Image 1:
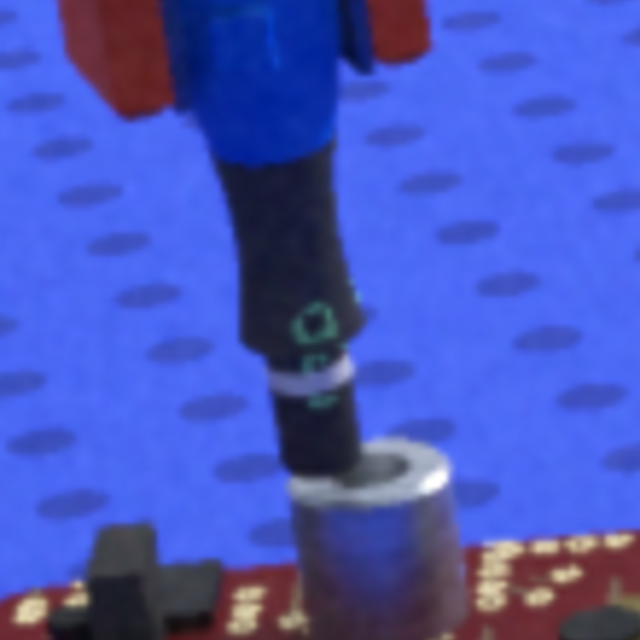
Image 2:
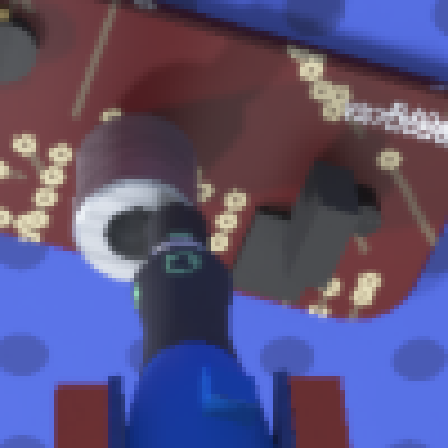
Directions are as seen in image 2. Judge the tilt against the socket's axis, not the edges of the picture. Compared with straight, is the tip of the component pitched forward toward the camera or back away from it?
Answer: The tip is pitched back away from the camera.
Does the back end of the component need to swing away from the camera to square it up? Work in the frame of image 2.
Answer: Yes
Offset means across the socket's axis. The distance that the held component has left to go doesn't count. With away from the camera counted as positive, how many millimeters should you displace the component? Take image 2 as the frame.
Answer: 2 mm
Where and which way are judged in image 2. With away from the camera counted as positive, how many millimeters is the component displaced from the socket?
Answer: -2 mm
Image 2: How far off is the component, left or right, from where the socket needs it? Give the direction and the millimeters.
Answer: 3 mm right
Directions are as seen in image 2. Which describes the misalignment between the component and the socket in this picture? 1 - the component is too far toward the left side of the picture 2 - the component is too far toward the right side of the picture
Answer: 2
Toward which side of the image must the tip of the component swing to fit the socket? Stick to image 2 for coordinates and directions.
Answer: Right
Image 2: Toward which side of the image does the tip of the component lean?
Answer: Left
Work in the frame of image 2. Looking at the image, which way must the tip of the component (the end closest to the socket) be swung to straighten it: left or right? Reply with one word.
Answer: right
